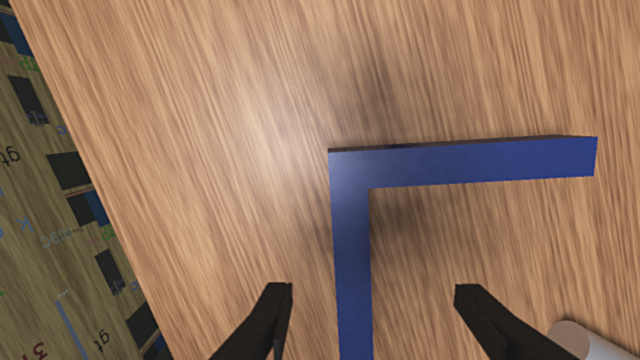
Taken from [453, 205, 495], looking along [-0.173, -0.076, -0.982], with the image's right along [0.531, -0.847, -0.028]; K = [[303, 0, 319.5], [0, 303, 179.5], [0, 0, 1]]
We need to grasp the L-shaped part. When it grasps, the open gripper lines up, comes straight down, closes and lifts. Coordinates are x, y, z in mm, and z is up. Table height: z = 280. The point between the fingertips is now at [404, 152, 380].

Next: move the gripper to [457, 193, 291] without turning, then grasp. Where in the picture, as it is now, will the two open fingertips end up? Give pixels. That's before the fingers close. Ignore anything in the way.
[297, 127] and [397, 126]

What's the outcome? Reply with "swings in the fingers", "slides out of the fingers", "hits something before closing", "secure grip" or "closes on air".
closes on air

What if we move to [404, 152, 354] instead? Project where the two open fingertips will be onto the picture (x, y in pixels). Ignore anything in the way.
[298, 263] and [432, 264]

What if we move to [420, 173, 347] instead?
[281, 213] and [412, 213]

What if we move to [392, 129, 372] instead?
[324, 329] and [472, 331]

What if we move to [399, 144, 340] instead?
[309, 268] and [430, 269]
